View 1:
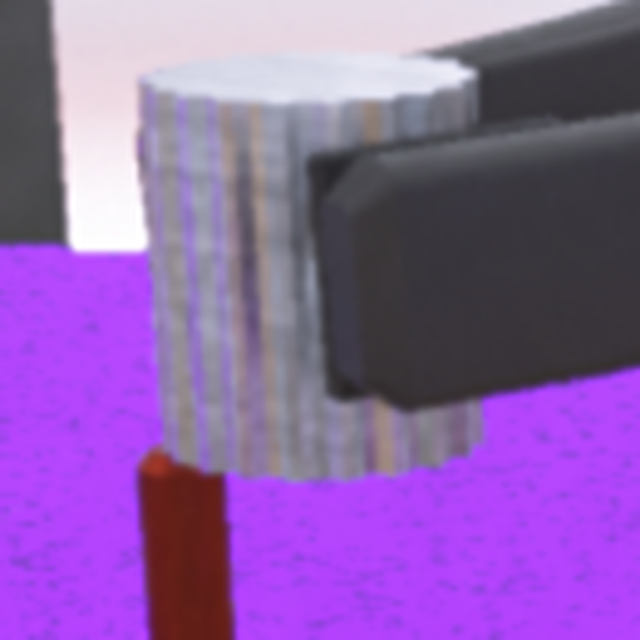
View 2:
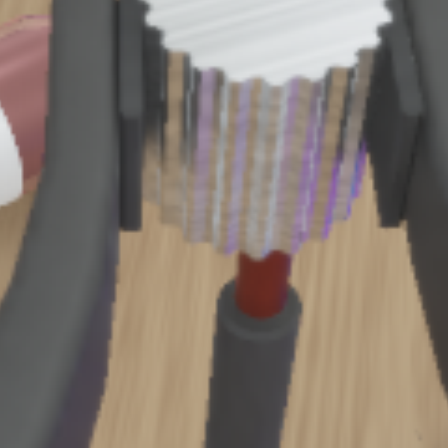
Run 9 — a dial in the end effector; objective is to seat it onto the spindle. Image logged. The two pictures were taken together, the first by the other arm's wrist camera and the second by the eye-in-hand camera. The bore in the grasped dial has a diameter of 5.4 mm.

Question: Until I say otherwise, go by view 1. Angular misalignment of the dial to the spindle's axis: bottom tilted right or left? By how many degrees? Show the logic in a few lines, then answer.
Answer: Bottom at (324, 440)
10 mm back along its center line: (315, 254)
If it were straight, that would be at (315, 254)
The difference has a component of 0.0 px left
At about 18.65 px/mm, that's 0.0 / 18.65 = 0.0 mm
Its upper end leans asin(0.0 / 10) = 0° that way
Answer: 0 deg
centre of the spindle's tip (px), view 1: (179, 447)
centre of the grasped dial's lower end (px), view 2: (249, 168)
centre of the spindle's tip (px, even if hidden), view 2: (283, 101)
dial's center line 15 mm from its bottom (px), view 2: (262, 34)
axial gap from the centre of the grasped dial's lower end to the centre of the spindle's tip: 0.1 mm
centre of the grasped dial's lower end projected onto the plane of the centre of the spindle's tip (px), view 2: (249, 170)
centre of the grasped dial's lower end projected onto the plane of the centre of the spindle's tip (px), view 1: (324, 443)

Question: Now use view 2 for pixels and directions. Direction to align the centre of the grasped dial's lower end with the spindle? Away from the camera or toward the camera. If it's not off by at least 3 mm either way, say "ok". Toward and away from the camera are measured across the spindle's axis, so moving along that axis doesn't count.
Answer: away

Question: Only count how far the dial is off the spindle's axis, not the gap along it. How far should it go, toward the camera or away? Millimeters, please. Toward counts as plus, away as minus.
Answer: -7.7 mm

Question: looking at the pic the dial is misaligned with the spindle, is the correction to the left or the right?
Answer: to the right

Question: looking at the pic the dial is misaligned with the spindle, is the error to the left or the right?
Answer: to the left
